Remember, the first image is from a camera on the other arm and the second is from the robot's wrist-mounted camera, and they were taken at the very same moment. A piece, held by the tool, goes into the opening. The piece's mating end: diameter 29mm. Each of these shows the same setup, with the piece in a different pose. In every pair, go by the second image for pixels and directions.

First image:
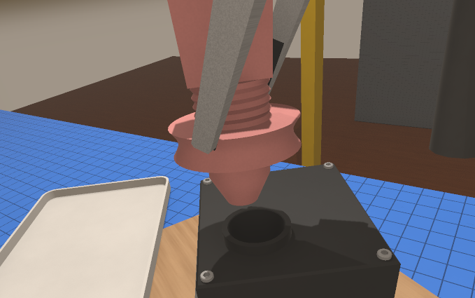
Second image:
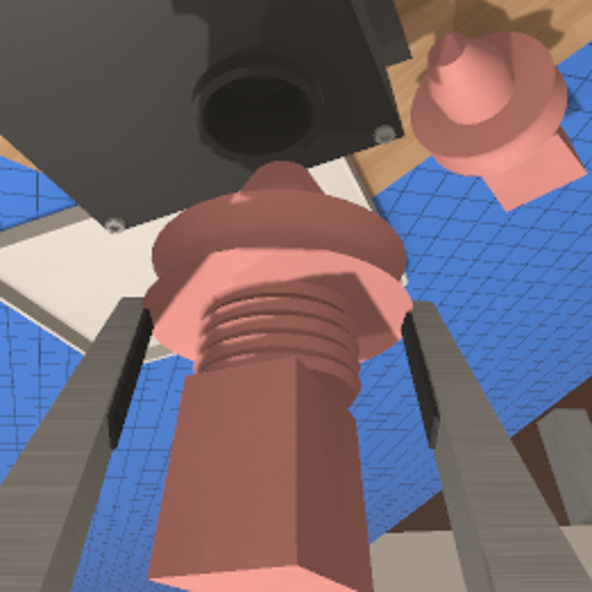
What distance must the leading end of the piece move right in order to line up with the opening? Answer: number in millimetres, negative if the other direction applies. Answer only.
-5.2

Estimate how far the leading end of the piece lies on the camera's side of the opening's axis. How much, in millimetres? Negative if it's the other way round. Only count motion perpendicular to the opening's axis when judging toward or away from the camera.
-4.0

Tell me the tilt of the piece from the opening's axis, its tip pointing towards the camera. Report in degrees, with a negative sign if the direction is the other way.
+1.6
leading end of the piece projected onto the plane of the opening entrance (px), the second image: [278, 128]

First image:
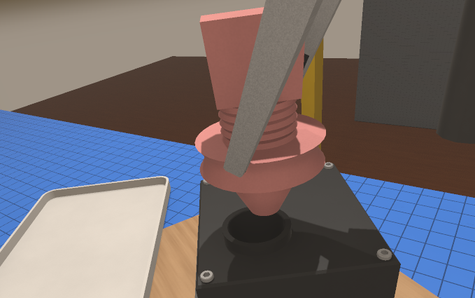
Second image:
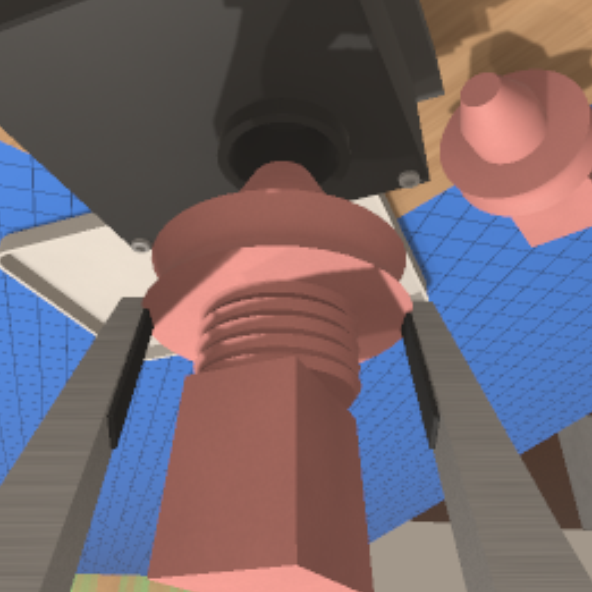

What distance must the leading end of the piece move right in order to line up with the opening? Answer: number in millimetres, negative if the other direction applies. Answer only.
+0.3

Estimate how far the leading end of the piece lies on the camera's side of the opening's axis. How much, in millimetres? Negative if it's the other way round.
+5.5

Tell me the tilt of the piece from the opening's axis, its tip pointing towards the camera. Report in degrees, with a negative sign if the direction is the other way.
0.0
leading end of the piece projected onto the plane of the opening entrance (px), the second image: [283, 147]

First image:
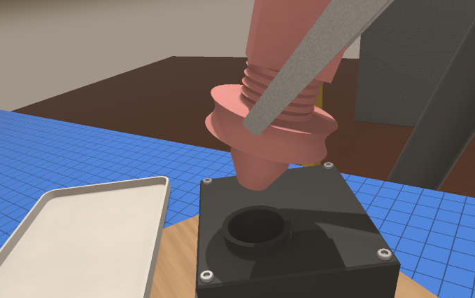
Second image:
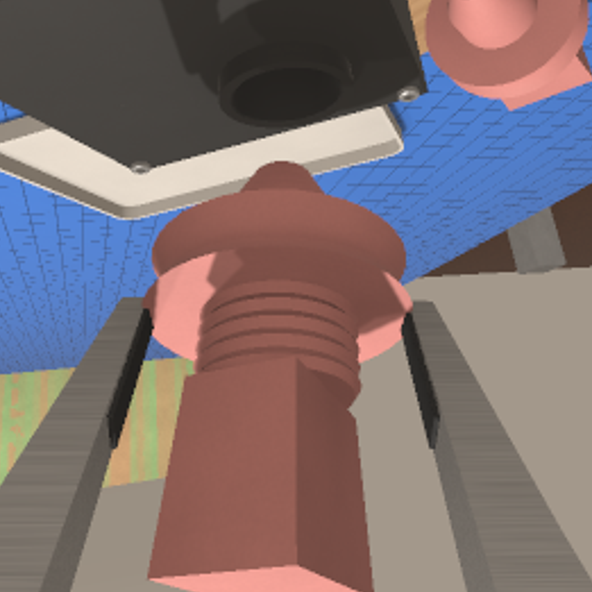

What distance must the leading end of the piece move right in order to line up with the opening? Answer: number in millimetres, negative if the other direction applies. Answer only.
+3.8

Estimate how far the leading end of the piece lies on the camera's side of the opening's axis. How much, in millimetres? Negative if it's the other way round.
-1.0

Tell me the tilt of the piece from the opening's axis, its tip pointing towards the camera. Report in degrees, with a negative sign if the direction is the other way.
-18.7
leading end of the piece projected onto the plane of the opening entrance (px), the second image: [273, 101]
